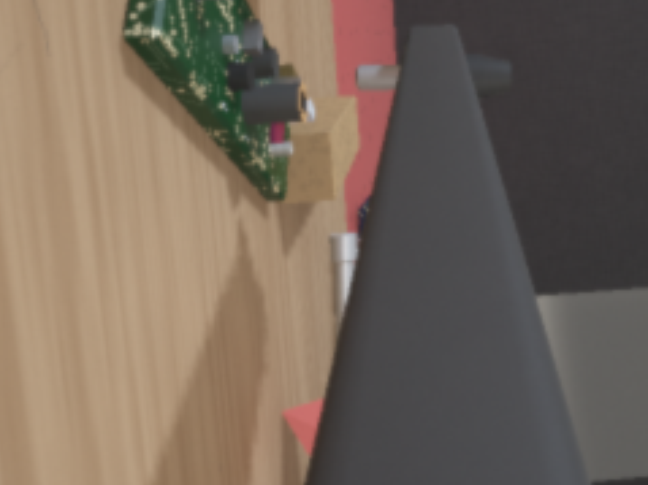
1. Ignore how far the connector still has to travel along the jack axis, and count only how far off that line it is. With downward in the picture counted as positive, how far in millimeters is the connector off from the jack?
-4.8 mm
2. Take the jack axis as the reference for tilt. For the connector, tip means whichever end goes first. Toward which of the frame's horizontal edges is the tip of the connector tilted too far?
Toward the top edge
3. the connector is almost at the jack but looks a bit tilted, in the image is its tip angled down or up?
its tip is angled up.
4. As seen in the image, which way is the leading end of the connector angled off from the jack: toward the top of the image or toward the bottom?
top
